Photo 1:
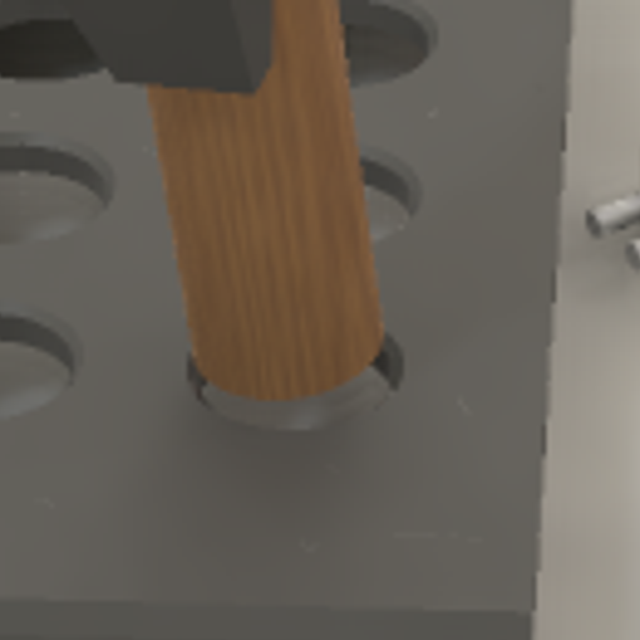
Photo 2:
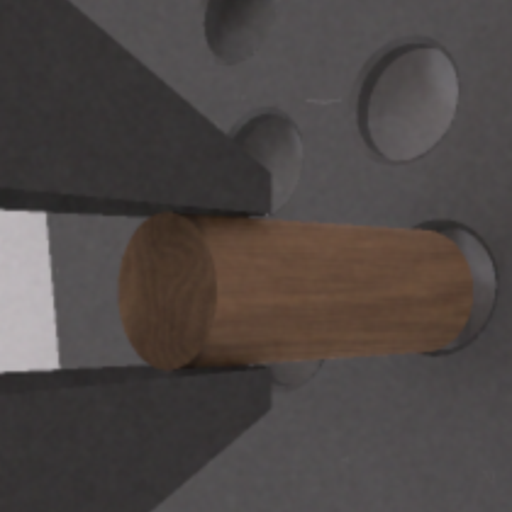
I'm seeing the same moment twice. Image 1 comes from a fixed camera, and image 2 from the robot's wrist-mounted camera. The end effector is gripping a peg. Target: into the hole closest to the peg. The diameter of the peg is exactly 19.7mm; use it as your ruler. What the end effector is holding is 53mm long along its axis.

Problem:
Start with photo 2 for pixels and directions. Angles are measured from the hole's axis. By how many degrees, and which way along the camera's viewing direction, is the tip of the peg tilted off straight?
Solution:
4° toward the camera

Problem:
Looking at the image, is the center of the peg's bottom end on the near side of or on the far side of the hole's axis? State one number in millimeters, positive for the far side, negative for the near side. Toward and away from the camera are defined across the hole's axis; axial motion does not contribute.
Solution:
0

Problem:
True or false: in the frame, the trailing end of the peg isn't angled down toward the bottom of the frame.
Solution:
False

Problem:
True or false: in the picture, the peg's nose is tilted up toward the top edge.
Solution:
True

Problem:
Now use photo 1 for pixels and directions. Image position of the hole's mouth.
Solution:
(295, 366)

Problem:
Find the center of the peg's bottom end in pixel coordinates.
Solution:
(288, 341)

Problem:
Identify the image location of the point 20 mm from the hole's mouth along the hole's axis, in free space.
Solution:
(289, 200)

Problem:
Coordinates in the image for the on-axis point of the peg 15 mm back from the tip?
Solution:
(269, 221)

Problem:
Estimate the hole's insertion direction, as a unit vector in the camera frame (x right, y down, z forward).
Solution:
[0.00, 0.72, 0.69]

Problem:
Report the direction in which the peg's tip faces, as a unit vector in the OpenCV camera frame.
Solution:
[0.09, 0.68, 0.72]

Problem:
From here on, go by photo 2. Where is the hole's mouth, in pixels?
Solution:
(435, 287)

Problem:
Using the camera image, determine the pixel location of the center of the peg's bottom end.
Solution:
(420, 291)

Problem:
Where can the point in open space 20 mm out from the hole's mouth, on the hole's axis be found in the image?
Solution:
(363, 276)

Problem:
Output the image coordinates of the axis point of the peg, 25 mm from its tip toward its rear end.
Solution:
(315, 291)

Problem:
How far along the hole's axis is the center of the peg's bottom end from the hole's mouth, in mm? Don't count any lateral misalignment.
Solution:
4 mm

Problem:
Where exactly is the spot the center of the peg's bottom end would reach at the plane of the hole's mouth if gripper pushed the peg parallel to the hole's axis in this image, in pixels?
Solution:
(433, 292)

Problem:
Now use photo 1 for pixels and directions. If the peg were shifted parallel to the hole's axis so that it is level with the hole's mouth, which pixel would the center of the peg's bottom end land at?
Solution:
(289, 371)

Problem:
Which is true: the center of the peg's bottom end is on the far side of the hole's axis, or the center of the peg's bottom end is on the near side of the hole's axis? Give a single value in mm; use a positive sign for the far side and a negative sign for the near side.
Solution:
-1

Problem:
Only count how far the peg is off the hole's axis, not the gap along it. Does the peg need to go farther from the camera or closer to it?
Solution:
Farther from the camera, by 1 mm.

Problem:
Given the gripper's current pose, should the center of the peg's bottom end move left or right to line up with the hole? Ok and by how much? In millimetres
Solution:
Right, 1 mm
